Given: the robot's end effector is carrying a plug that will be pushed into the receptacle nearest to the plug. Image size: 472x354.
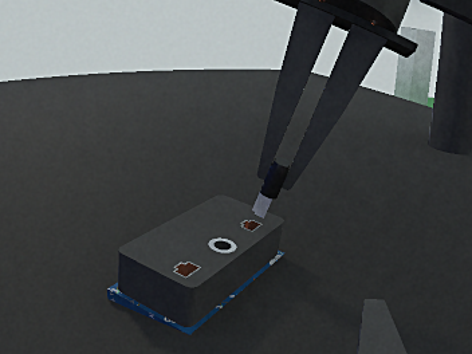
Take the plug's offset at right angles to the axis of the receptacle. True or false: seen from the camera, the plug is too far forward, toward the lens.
False
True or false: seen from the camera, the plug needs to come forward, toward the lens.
True
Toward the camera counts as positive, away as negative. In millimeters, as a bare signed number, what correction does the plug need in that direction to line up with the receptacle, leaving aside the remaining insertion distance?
3.9
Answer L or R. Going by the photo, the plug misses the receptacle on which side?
R
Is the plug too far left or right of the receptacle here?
right
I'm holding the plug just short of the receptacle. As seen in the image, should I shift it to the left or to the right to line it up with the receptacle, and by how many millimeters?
To the left, 3.9 mm
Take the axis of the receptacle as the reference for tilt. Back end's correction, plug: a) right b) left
b
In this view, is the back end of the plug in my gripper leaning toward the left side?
No
